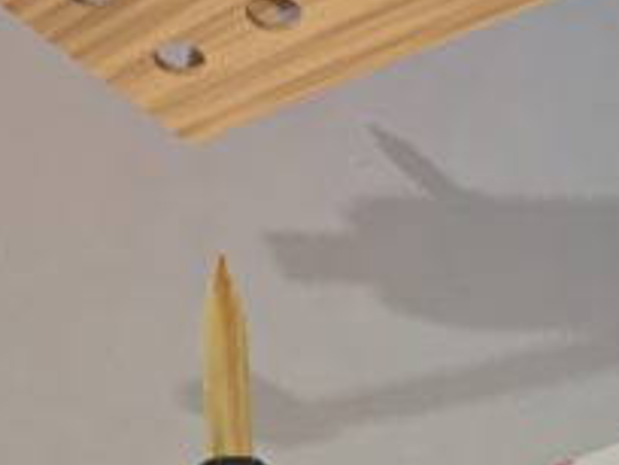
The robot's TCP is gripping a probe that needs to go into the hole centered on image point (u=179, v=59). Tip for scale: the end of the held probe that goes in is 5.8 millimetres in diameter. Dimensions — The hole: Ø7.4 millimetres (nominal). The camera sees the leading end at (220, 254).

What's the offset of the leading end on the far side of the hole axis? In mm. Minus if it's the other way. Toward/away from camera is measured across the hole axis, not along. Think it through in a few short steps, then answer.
Leading end at (220, 254), hole at (179, 59)
Gap along the axis ≈ 22.7 mm
Pushed straight in, it lands at (242, 118)
Its miss has a component of 46.2 px away from the camera
Scale that way ≈ 4.29 px/mm
Offset = 46.2 / 4.29 = 10.8 mm
Answer: 10.8
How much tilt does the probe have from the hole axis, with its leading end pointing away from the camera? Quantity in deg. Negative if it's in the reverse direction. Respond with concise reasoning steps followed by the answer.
If it were straight, the probe would be seen about 62° from end-on
It's seen about 66° from end-on
Its tail end leans 66 - 62 = 4° away from the camera, so its leading end points towards the camera
Answer: -4
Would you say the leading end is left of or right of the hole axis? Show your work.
Leading end at (220, 254), hole at (179, 59)
Gap along the axis ≈ 22.7 mm
Pushed straight in, it lands at (242, 118)
Its miss has a component of 72.8 px right
Scale that way ≈ 7.06 px/mm
Offset = 72.8 / 7.06 = 10.3 mm
Answer: right
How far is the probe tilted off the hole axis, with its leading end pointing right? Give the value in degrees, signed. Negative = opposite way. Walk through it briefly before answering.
Leading end at (220, 254)
20 mm back along its center line: (227, 399)
If it were straight, that would be at (200, 394)
The difference has a component of 27.8 px right
At about 7.9 px/mm, that's 27.8 / 7.9 = 3.5 mm
Its tail end leans asin(3.5 / 20) = 10° that way, so its leading end points left
Answer: -10
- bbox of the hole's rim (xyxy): [153, 42, 205, 76]
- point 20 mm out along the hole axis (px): (153, 182)
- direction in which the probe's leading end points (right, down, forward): [-0.11, -0.90, 0.41]
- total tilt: 11 degrees
